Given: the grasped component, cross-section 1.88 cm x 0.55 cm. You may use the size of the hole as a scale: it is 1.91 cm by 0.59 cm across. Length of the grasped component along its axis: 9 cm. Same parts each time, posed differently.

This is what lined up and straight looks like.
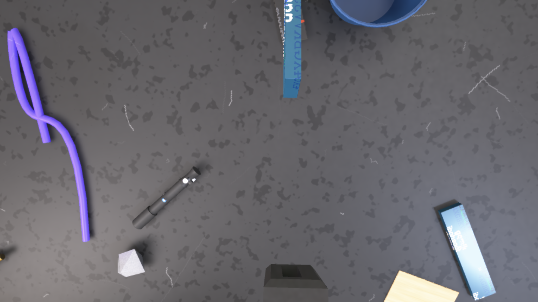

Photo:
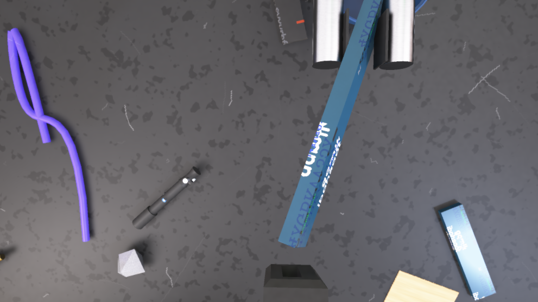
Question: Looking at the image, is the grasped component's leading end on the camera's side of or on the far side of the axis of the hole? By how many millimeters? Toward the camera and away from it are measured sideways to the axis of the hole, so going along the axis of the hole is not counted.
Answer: Camera's side, 4.6 mm
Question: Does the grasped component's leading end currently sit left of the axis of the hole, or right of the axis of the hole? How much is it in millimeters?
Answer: Right, 0.6 mm
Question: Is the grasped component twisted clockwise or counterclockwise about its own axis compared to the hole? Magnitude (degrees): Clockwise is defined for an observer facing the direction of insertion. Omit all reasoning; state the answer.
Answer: Clockwise, 16 degrees

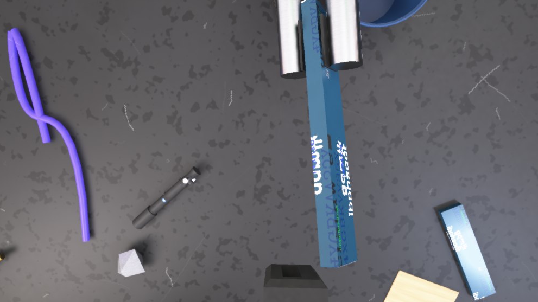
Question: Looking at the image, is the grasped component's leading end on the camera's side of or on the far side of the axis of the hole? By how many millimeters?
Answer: Camera's side, 6.1 mm
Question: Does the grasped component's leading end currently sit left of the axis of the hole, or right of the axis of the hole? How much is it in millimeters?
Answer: Right, 15.8 mm
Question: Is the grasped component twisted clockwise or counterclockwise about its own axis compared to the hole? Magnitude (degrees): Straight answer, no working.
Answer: Clockwise, 30 degrees

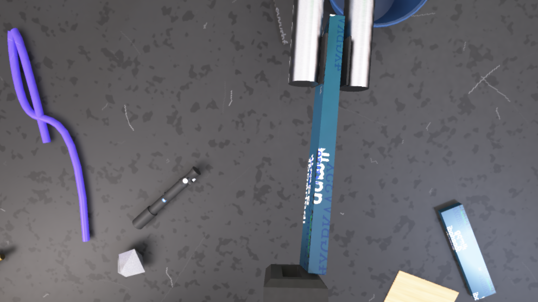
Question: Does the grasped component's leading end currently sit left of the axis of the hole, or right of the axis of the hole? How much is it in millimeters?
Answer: Right, 6.9 mm
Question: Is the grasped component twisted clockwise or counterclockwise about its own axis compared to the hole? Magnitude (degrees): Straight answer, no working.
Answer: Counterclockwise, 3 degrees
